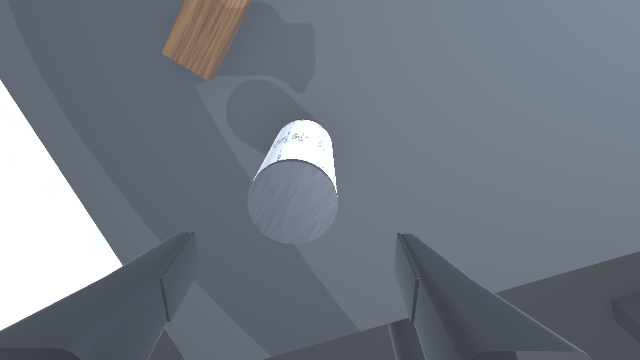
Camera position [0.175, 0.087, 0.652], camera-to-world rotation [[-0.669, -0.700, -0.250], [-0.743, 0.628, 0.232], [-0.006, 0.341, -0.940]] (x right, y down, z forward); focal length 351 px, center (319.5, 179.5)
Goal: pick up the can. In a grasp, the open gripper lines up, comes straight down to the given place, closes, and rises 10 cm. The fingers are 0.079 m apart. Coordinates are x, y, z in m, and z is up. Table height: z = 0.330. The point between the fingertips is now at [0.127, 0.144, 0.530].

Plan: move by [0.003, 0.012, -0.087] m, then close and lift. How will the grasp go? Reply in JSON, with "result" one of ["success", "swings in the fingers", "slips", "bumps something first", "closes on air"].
{"result": "success"}

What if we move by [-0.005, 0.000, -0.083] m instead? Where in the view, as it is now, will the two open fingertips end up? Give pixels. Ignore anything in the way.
[248, 185] and [374, 186]

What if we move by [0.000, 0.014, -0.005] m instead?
[179, 264] and [366, 265]

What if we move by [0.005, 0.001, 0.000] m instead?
[184, 244] and [383, 245]

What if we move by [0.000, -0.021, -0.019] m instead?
[244, 199] and [425, 200]

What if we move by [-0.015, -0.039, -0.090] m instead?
[305, 153] and [431, 154]

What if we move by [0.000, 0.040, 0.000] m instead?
[135, 305] and [320, 306]

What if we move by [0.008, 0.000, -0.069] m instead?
[227, 179] and [363, 180]

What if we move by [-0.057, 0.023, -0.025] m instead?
[266, 322] and [417, 323]
